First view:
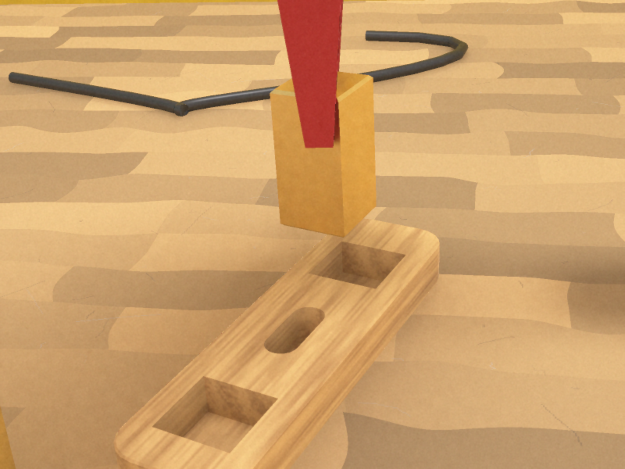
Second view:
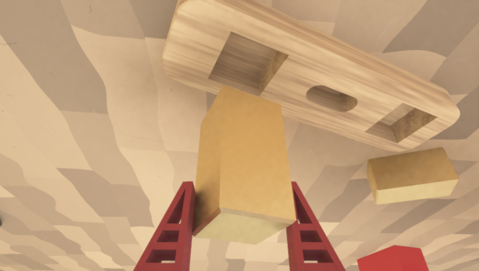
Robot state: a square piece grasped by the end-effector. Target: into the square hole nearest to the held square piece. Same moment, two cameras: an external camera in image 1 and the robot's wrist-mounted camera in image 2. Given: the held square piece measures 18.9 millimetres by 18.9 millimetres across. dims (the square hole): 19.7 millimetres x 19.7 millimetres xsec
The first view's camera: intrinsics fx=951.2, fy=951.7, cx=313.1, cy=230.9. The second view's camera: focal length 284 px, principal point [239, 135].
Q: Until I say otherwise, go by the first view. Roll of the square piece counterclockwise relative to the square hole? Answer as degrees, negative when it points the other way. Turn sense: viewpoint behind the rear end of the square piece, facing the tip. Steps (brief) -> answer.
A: Across its tip, its midline runs from [300, 211] to [358, 223]
Matched to the square hole, that would run from [300, 211] to [358, 222]
So it's rolled about 0°
Answer: 0
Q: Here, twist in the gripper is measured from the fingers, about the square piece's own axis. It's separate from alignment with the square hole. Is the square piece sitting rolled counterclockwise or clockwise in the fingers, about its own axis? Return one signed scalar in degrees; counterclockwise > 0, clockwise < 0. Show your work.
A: Across its tip, its midline runs from [300, 211] to [358, 223]
Square in the fingers, that would run from [296, 217] to [361, 216]
So it's rolled about 26° clockwise
Answer: -26
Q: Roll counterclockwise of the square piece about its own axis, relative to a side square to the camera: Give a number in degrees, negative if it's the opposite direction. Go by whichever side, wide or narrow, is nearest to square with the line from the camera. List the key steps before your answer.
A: Across its tip, its midline runs from [300, 211] to [358, 223]
Square to the camera, that would run from [296, 218] to [361, 215]
So it's rolled about 29° clockwise
Answer: -29
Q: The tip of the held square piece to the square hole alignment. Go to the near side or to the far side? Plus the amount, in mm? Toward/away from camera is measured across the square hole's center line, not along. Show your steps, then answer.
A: The first view: tip at [329, 217], square hole at [357, 263]
The second view: tip at [239, 112], square hole at [246, 67]
Let g be the gap along the axis, d the offset away from the first view's camera, and s the offset to the right in the first view
s ≈ -7.3 mm
In the first view it looks 12.6 mm out along the axis: 0.87 g + 0.49 d + 0.01 s = 12.6
In the second view it looks -2.8 mm across the axis (right is positive): -1.0 d = -2.8
Solving: g = 13.0 mm, d = 2.8 mm
Answer: near side, 2.8 mm
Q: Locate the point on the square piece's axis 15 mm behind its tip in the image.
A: [326, 165]
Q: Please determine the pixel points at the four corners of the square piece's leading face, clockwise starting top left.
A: [284, 225], [315, 198], [372, 209], [343, 237]
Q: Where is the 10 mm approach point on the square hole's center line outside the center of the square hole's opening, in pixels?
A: [357, 231]
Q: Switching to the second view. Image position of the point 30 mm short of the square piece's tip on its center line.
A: [240, 201]
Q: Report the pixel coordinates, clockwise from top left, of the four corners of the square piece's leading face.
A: [224, 85], [276, 103], [250, 134], [204, 121]
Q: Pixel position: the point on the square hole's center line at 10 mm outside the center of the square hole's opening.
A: [247, 88]
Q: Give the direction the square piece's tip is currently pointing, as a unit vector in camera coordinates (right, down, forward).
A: [-0.01, -0.80, 0.60]
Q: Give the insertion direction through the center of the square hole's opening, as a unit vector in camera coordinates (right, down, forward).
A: [0.00, -0.79, 0.61]
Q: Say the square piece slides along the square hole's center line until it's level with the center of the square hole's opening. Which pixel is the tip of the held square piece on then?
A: [239, 84]
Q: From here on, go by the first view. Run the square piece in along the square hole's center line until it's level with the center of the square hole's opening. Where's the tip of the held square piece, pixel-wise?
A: [330, 259]
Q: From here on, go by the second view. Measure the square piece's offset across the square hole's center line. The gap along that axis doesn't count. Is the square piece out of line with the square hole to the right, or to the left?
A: left
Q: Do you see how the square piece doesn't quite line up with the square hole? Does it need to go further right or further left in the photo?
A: It needs to go further right.
